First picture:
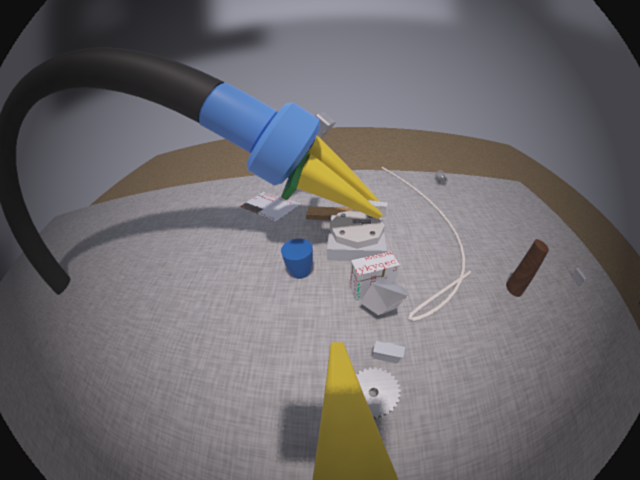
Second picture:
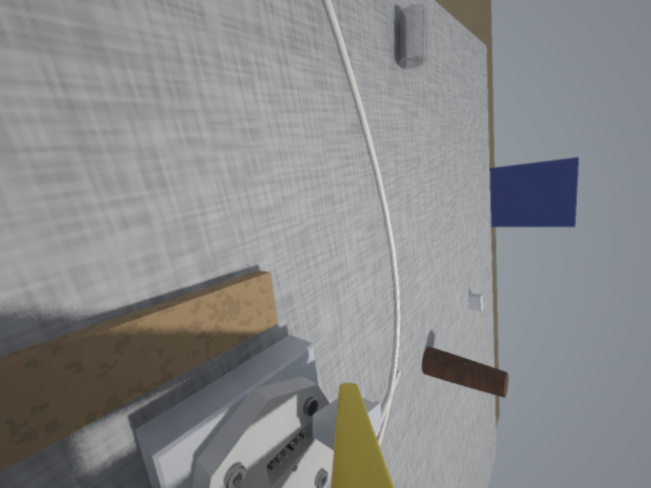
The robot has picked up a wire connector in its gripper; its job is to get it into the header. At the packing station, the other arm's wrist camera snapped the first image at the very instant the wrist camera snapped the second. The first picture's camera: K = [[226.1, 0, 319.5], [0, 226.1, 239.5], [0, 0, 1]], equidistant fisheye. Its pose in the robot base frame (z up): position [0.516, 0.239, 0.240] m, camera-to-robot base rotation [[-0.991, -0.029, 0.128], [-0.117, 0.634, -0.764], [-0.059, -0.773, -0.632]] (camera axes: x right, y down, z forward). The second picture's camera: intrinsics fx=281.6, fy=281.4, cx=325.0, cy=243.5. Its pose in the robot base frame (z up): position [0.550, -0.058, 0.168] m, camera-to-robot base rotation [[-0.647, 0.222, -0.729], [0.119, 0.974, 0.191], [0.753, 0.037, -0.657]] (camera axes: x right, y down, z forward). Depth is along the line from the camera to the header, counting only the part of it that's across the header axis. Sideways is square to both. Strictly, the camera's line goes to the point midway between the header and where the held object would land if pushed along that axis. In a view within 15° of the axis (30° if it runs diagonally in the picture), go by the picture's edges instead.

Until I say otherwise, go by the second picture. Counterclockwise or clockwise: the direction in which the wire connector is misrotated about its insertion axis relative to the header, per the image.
clockwise

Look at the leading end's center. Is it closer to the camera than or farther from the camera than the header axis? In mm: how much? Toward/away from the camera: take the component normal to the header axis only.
3.6 mm farther

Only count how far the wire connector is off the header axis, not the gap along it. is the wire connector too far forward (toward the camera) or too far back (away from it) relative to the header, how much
too far back, 3.6 mm

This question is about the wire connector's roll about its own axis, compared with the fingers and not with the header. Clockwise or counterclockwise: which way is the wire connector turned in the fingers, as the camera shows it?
clockwise

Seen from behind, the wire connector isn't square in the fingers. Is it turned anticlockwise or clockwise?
clockwise
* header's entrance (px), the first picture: [361, 221]
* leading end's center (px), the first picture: [376, 214]
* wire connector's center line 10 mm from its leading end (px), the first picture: [376, 206]
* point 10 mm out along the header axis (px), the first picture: [362, 213]
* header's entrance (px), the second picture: [292, 451]
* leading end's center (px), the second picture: [331, 412]
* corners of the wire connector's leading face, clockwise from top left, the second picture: [312, 414], [348, 390], [348, 411], [312, 438]
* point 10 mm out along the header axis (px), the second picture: [312, 467]
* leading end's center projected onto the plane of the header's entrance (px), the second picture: [320, 406]
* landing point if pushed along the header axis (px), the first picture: [375, 218]
